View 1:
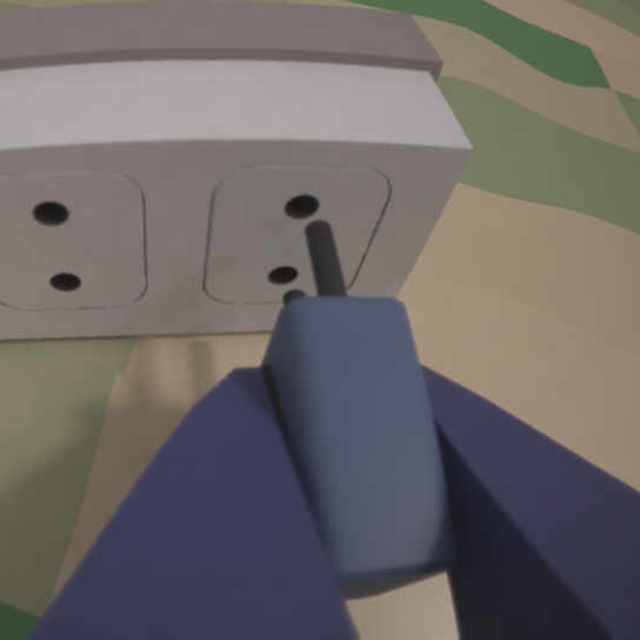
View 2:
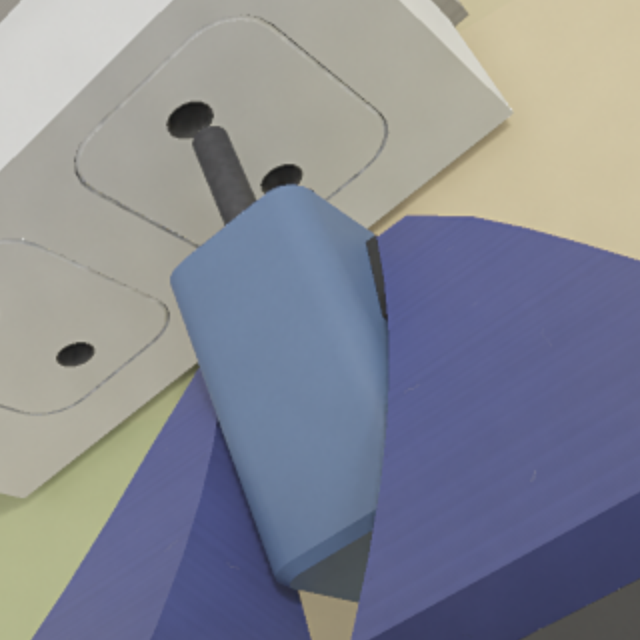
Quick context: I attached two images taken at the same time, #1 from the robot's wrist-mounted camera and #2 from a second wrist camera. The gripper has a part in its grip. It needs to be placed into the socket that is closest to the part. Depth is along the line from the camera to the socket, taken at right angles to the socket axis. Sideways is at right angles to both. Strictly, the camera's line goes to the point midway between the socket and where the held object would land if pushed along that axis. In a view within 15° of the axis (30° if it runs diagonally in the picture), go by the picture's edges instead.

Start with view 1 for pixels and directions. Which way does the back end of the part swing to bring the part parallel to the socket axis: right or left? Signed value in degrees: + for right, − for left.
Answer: 1.3
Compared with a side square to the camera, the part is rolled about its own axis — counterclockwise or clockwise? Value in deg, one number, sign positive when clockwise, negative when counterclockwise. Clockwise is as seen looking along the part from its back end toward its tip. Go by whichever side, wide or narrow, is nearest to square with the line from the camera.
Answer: 19.2
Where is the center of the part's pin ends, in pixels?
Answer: (304, 262)
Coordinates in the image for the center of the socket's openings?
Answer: (291, 243)
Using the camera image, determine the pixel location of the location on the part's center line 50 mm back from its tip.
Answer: (348, 561)
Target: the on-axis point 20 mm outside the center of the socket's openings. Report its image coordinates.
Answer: (312, 342)
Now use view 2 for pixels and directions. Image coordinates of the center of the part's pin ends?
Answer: (255, 168)
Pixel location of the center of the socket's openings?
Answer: (238, 151)
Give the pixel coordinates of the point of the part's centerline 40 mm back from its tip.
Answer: (377, 440)
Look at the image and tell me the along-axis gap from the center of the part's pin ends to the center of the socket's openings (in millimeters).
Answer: 4.7 mm
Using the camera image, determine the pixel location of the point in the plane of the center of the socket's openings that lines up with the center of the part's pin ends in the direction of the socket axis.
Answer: (243, 143)
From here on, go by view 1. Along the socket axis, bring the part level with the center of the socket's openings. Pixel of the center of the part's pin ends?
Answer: (299, 241)
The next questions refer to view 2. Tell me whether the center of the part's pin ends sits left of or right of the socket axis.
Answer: right
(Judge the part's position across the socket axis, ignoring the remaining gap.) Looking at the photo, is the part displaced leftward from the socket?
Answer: No
